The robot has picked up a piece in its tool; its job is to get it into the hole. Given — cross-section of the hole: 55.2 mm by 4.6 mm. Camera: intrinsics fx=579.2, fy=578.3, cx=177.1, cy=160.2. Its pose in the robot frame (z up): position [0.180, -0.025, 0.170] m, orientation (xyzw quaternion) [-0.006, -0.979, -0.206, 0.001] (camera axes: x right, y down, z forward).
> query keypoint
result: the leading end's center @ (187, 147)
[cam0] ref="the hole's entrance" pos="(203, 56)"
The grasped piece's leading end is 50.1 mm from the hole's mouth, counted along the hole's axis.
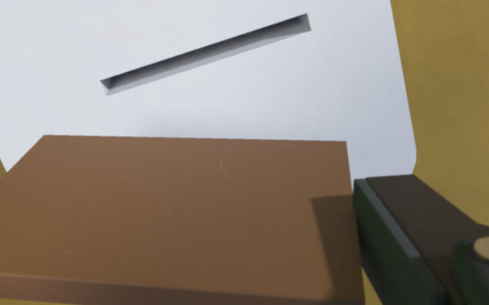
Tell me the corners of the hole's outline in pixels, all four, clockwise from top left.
(99, 80), (306, 13), (311, 30), (105, 97)
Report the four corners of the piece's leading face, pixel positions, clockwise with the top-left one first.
(44, 134), (346, 140), (344, 161), (48, 153)
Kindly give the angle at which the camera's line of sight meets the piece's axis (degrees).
28
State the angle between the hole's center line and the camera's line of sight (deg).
14
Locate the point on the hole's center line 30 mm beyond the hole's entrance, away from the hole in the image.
(210, 90)
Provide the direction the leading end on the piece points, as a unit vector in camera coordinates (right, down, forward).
[0.20, -0.45, 0.87]
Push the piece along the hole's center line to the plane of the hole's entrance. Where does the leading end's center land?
(183, 73)
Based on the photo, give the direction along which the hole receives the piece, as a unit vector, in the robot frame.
[0.00, 0.00, -1.00]
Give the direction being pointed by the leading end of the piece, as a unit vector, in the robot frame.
[-0.21, -0.06, -0.98]
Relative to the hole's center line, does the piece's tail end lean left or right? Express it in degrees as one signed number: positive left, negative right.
12
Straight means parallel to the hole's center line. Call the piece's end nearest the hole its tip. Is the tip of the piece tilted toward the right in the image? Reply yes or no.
yes
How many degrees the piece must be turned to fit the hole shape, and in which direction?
14° counterclockwise
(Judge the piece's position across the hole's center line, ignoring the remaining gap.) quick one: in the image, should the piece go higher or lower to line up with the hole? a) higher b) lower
a
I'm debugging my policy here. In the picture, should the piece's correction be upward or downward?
Upward
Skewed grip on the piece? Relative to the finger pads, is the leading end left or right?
Right
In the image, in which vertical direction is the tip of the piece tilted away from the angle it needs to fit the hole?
Up
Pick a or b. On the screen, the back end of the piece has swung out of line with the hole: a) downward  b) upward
a
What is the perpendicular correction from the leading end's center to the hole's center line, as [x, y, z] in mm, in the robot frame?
[-5.1, -4.4, 0.0]
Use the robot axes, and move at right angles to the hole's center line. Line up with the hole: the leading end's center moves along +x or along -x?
-x
